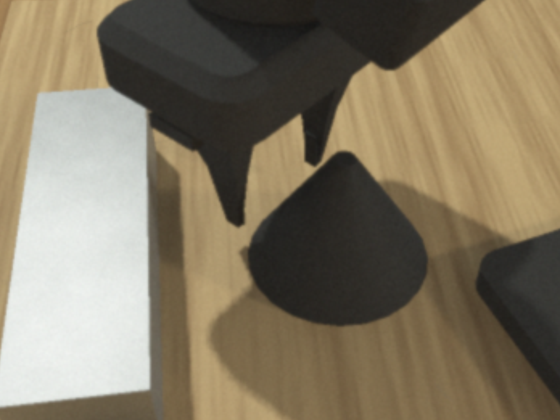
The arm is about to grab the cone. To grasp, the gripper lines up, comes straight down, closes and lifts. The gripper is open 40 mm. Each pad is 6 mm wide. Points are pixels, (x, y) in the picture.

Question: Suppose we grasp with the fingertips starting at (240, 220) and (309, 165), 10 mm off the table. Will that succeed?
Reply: No
